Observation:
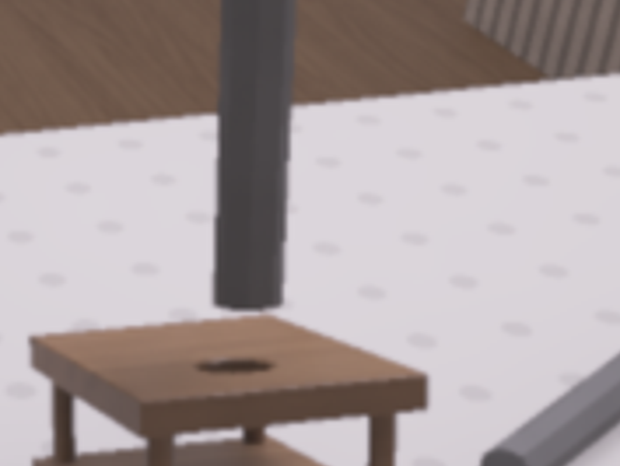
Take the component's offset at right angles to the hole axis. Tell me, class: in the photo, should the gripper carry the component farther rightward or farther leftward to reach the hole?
It should carry it farther leftward.
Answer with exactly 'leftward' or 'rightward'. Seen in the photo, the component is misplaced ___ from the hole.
rightward
